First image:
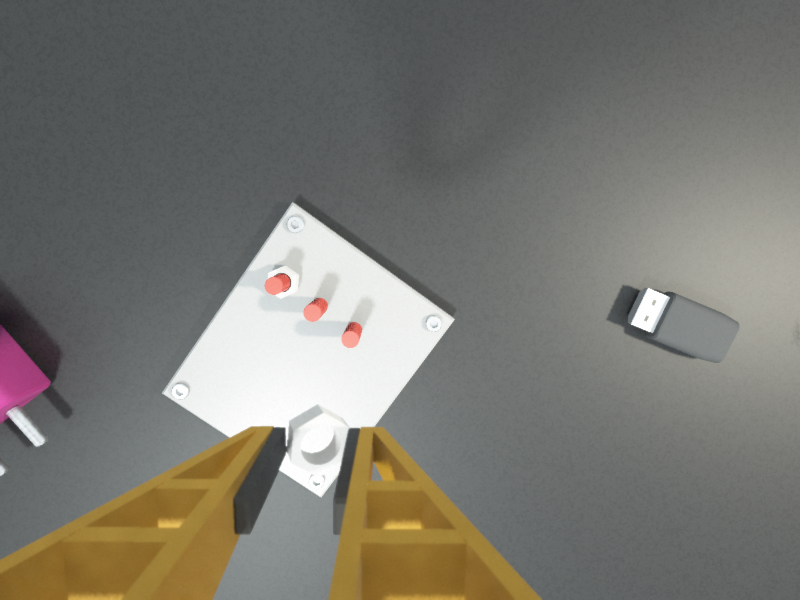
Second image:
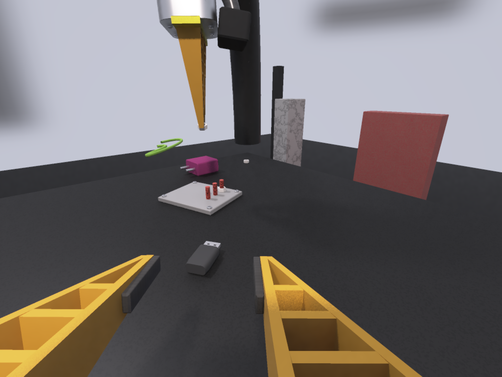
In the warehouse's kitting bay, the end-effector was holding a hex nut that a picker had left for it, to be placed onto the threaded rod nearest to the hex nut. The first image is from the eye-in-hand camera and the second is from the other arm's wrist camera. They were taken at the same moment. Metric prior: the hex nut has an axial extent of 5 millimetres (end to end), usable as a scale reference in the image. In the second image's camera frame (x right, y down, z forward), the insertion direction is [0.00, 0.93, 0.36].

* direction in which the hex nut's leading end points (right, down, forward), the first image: [-0.38, -0.13, 0.92]
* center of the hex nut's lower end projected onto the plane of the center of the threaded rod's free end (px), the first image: (350, 342)
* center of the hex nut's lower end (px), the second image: (202, 128)
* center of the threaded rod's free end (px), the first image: (350, 339)
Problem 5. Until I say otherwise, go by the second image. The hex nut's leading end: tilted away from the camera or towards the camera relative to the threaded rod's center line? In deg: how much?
Can't tell exactly from this view: probably between 9° away and 39° away. I'd look again from closer, or from another side.
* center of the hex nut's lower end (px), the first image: (314, 433)
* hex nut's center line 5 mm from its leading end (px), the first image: (321, 445)
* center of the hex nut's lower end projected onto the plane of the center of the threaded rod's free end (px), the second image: (206, 186)
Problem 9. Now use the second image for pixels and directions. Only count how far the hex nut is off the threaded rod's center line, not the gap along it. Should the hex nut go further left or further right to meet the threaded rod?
right
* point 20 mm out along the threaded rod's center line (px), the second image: (206, 171)
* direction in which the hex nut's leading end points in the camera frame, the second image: [-0.04, 0.74, 0.67]
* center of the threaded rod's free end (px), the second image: (207, 186)
